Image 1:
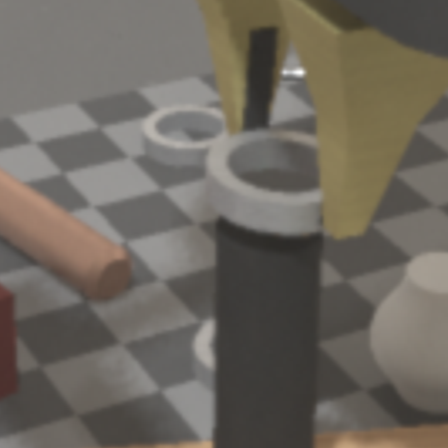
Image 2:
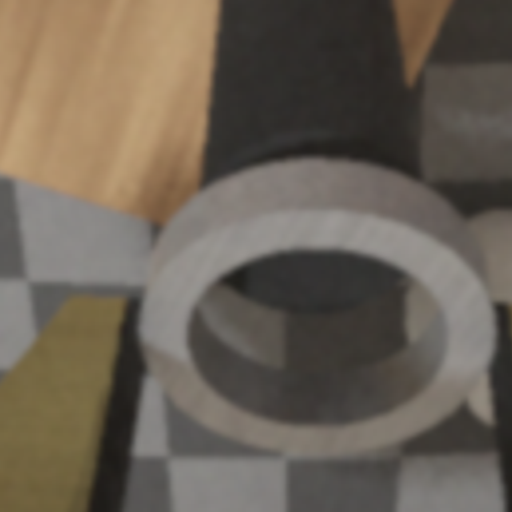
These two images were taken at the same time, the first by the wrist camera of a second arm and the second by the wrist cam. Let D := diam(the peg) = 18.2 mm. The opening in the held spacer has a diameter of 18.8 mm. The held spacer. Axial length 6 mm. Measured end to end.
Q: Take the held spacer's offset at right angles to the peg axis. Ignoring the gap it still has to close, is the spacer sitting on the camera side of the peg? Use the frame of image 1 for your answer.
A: No

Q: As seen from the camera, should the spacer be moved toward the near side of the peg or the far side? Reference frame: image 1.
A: near

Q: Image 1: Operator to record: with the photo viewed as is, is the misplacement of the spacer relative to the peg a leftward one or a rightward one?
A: Rightward

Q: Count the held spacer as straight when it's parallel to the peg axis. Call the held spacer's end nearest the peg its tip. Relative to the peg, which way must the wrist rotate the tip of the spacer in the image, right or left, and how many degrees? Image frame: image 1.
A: Right, 4 degrees

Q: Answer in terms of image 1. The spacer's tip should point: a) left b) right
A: b

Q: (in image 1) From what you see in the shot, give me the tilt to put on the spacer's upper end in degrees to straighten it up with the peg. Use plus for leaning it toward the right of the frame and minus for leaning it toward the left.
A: -4°
